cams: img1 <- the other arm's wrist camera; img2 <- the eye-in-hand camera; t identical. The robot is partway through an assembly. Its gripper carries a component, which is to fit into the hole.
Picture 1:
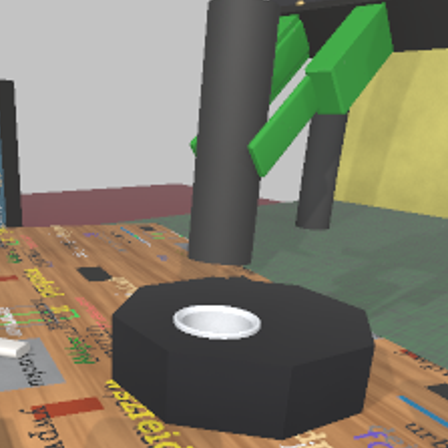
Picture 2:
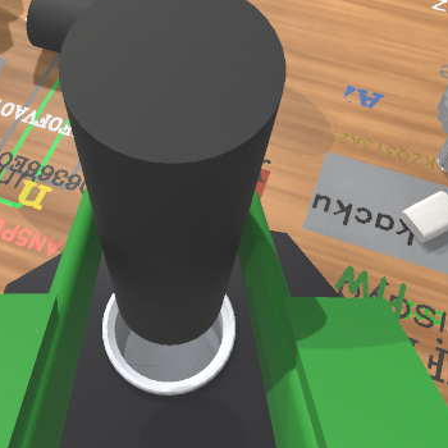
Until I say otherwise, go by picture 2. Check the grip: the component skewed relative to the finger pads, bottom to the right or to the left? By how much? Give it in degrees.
0°
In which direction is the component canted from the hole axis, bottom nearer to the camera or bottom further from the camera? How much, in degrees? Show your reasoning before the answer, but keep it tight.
If it were straight, the component would be seen about 22° from end-on
It's seen about 16° from end-on
Its rear end leans 22 - 16 = 6° nearer to the camera, so its bottom points further from the camera
So: Further, 6°
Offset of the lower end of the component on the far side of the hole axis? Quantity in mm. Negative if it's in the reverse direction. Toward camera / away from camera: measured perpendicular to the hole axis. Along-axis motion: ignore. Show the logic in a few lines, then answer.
Picture 2: bottom at (169, 290), hole at (168, 324)
Picture 1: bottom at (219, 259), hole at (217, 318)
Let g be the gap along the axis, d the offset away from picture 2's camera, and s the offset to the right in picture 2
s ≈ 1.4 mm
In picture 2 it looks 8.4 mm out along the axis: 0.32 g + 0.95 d - 0.01 s = 8.4
In picture 1 it looks 25.4 mm out along the axis: 0.94 g - 0.28 d + 0.18 s = 25.4
Solving: g = 26.7 mm, d = -0.1 mm
So: -0.1
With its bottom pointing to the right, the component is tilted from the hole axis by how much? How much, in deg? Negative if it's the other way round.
-2
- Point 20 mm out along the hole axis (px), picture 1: (220, 275)
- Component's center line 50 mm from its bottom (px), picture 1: (231, 137)
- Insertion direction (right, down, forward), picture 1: [-0.05, 0.92, 0.39]
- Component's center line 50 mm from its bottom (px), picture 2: (170, 214)
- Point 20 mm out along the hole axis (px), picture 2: (165, 299)
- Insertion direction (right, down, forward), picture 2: [0.04, 0.53, 0.85]
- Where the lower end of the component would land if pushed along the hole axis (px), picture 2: (173, 324)
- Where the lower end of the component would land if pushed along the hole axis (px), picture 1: (214, 317)
